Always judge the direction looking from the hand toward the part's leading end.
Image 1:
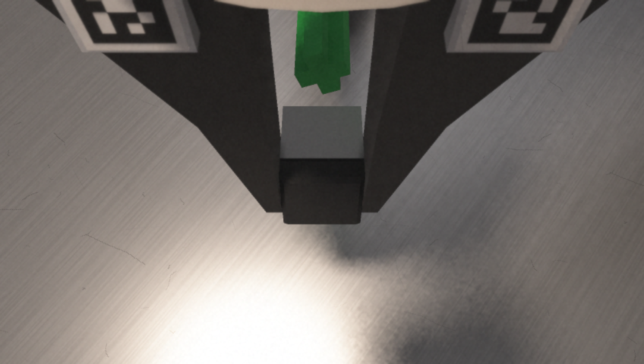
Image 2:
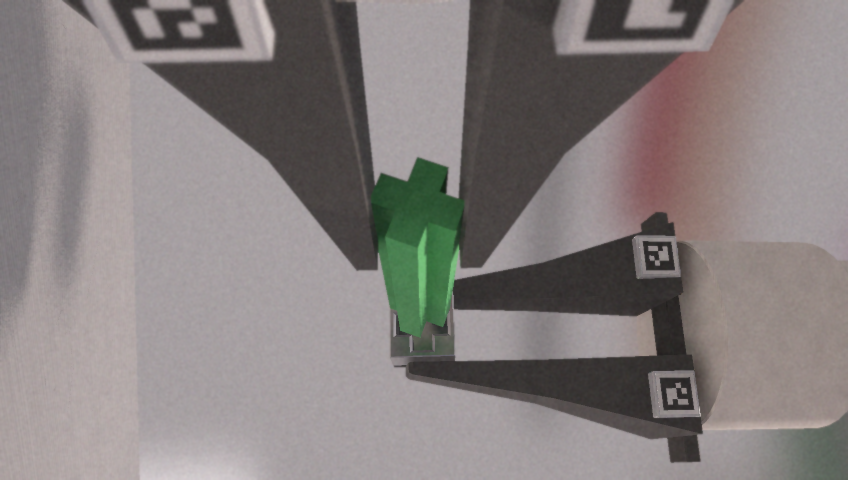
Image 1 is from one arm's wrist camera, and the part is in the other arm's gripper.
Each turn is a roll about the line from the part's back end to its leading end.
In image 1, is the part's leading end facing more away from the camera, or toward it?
toward
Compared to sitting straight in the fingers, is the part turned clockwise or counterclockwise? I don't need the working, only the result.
clockwise
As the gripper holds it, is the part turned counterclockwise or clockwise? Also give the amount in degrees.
clockwise, 21 deg
